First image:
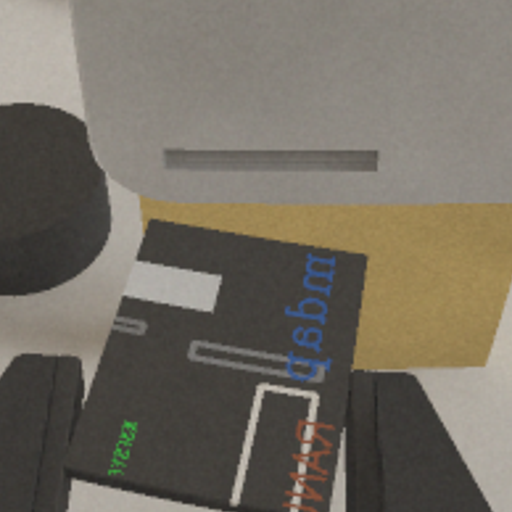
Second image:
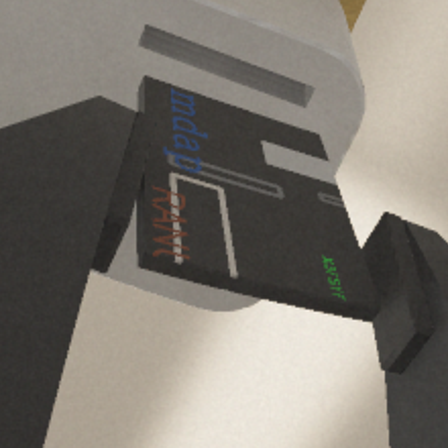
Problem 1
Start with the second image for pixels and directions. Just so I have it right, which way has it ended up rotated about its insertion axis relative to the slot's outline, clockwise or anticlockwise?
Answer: Clockwise

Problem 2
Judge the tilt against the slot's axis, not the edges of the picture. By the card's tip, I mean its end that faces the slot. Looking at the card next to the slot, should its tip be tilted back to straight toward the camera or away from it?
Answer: Its tip should be tilted back away from the camera.

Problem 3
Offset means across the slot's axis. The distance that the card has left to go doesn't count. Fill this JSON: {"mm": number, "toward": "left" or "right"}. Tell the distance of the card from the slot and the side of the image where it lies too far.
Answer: {"mm": 1.2, "toward": "right"}

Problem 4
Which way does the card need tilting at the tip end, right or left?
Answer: Right

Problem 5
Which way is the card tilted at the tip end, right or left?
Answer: Left

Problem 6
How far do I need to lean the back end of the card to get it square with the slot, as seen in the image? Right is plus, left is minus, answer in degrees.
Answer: -8.6°
